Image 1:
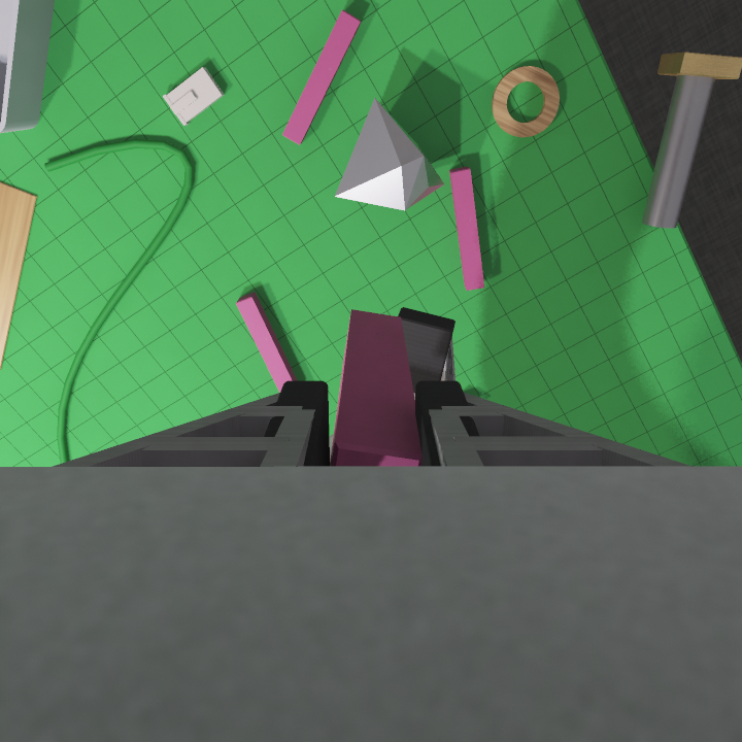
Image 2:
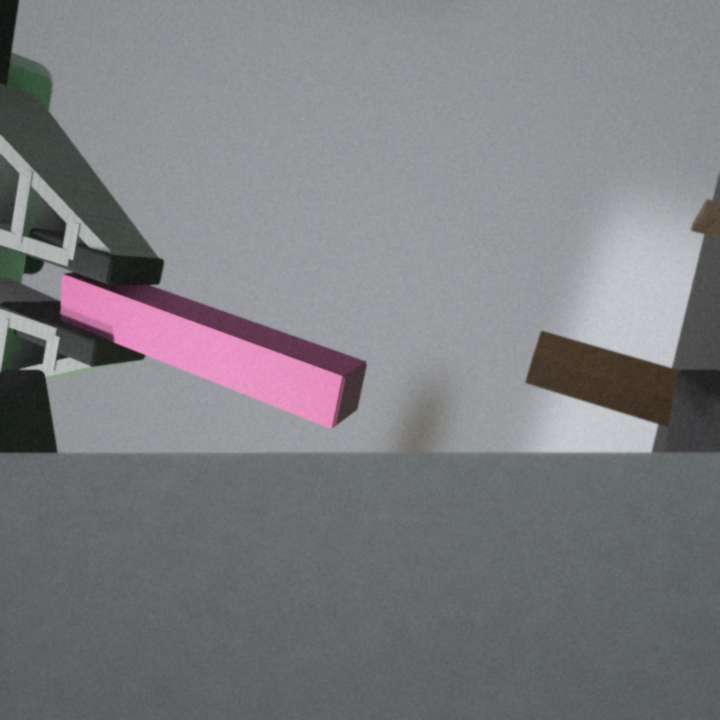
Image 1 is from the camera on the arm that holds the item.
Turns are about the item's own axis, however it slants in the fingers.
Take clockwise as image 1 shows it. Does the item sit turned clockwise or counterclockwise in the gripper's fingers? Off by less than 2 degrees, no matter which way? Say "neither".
clockwise
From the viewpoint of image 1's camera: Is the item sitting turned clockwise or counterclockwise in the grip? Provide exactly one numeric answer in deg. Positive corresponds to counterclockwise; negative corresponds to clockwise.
-9
